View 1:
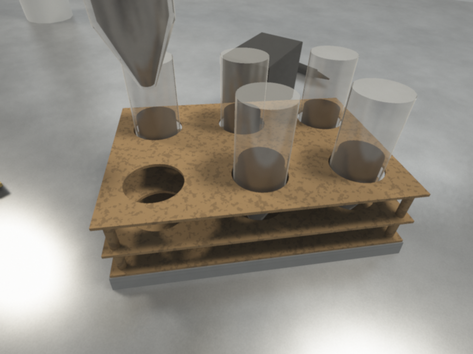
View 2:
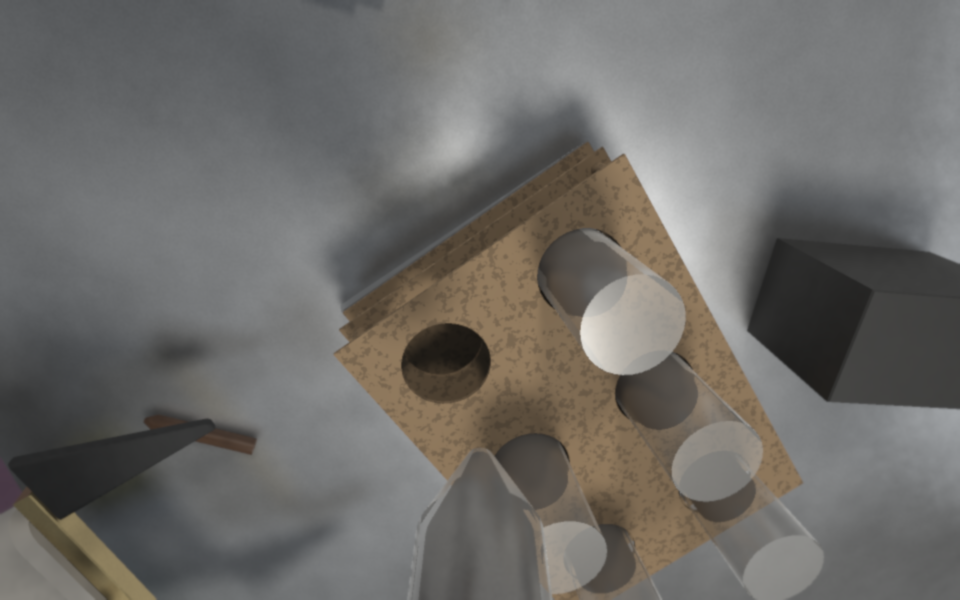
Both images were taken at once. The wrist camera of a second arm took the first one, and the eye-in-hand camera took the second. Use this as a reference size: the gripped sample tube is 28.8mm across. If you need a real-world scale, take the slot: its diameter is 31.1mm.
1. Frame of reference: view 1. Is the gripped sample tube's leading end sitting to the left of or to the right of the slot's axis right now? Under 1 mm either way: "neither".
right
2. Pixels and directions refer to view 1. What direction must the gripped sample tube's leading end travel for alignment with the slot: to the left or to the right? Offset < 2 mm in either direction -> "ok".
left
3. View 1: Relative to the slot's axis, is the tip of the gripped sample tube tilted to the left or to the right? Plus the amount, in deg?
right, 2°
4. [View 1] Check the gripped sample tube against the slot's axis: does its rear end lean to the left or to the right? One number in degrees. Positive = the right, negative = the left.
-2
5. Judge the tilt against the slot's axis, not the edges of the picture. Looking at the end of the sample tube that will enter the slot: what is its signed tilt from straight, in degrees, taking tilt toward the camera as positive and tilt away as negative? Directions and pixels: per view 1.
-9°
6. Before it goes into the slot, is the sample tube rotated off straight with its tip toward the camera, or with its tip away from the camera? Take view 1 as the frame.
It's rotated with its tip away from the camera.
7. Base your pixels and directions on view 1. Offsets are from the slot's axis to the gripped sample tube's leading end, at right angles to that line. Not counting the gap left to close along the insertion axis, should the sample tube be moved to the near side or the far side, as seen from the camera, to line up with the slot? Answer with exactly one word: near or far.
near
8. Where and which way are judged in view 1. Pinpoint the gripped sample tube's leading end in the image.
[147, 84]
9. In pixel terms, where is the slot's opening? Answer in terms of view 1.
[154, 182]
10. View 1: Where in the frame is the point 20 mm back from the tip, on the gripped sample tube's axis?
[137, 35]
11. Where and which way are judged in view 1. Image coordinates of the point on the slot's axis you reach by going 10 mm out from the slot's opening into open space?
[151, 166]
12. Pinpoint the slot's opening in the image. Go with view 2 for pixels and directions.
[446, 364]
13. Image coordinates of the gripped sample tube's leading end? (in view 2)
[480, 458]
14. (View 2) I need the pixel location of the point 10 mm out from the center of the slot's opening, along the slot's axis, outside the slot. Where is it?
[449, 378]
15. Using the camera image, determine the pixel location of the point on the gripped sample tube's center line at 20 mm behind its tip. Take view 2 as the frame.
[480, 516]
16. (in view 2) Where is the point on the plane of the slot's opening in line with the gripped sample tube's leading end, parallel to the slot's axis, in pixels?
[460, 369]
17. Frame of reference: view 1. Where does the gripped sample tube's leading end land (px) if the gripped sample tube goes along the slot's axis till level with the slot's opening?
[163, 178]
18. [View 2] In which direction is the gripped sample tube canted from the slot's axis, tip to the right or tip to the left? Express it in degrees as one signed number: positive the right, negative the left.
8
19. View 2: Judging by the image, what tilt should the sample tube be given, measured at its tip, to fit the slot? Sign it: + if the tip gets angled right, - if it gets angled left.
-8°
